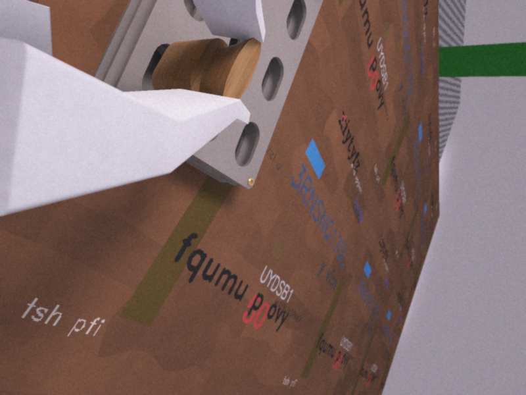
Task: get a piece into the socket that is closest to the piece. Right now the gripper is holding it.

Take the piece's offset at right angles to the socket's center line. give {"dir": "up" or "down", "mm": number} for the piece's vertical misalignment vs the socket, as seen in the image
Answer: {"dir": "up", "mm": 2}
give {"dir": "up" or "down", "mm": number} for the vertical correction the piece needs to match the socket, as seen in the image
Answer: {"dir": "down", "mm": 2}
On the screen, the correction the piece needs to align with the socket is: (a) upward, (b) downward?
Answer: (b) downward
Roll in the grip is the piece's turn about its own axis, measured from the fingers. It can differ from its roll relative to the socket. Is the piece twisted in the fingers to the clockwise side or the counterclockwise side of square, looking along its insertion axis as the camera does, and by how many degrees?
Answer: the clockwise side, 21 degrees
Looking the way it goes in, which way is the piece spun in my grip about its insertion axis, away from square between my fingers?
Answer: Clockwise
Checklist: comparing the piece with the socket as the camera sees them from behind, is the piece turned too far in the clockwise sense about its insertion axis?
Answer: Yes
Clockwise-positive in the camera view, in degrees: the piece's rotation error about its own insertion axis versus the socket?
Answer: 5°
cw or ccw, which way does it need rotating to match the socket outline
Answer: ccw
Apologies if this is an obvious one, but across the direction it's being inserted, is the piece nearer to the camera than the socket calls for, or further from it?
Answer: nearer
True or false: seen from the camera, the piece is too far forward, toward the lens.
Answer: True
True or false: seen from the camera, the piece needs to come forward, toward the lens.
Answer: False
